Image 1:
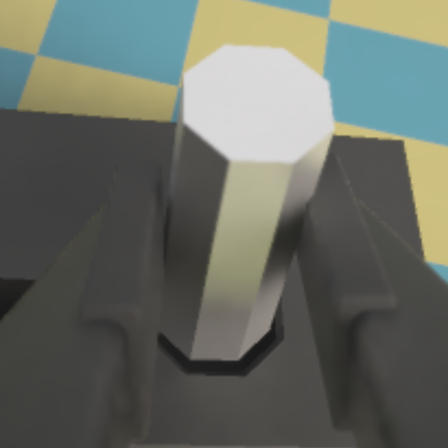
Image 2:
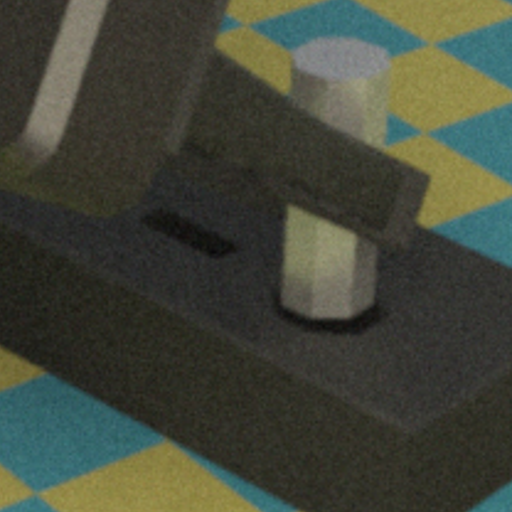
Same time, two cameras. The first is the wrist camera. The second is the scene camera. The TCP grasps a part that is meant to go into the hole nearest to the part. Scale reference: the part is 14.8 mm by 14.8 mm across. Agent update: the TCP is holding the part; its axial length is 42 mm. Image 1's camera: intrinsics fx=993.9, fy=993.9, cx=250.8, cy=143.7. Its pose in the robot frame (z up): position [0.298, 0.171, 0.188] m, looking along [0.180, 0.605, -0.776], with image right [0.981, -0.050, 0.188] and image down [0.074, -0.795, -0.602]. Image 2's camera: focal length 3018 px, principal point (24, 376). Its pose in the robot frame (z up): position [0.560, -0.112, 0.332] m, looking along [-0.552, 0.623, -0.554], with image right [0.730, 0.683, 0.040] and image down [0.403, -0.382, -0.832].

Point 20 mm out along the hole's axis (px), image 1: (240, 229)
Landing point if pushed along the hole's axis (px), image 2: (324, 303)

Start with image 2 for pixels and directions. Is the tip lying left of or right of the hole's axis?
Left

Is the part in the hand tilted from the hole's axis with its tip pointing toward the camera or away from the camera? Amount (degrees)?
2° toward

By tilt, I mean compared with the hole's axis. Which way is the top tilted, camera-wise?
Away from the camera.
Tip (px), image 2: (325, 295)
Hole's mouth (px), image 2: (329, 303)
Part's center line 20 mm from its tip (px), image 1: (230, 225)
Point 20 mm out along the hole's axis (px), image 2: (341, 197)

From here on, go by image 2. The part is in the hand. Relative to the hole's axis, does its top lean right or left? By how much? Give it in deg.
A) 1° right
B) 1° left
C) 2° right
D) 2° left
D
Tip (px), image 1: (212, 308)
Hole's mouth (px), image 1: (213, 309)
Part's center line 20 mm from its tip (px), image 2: (332, 186)
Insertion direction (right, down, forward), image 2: [-0.04, 0.83, 0.55]
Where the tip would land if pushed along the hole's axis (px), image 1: (210, 313)

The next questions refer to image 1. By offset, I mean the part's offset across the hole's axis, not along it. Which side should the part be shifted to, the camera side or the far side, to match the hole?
The far side, 1 mm.

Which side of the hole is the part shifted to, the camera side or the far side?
The camera side, 1 mm.
